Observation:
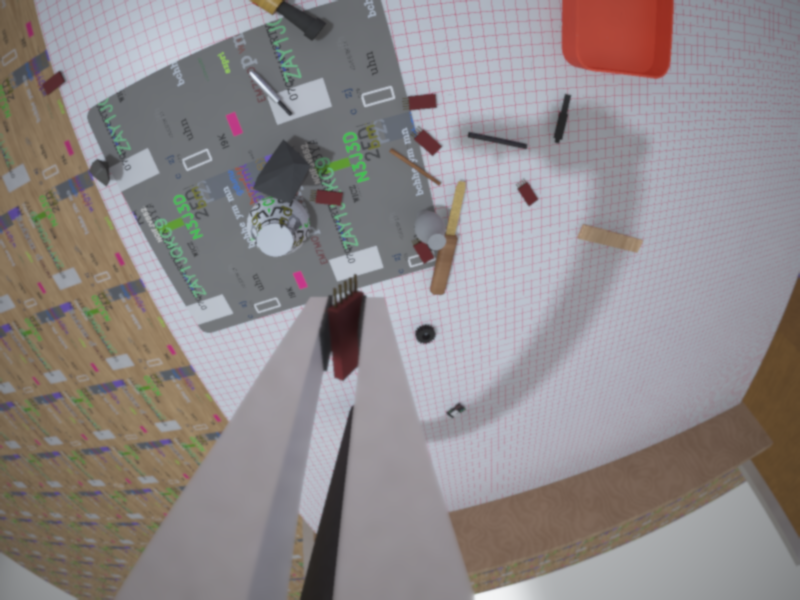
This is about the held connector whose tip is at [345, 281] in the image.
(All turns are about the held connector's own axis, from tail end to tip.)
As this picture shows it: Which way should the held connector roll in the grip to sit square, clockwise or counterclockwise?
Counterclockwise
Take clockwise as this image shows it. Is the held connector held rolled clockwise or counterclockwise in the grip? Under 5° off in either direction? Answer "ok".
Clockwise
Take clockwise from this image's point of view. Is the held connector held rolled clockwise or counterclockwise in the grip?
Clockwise
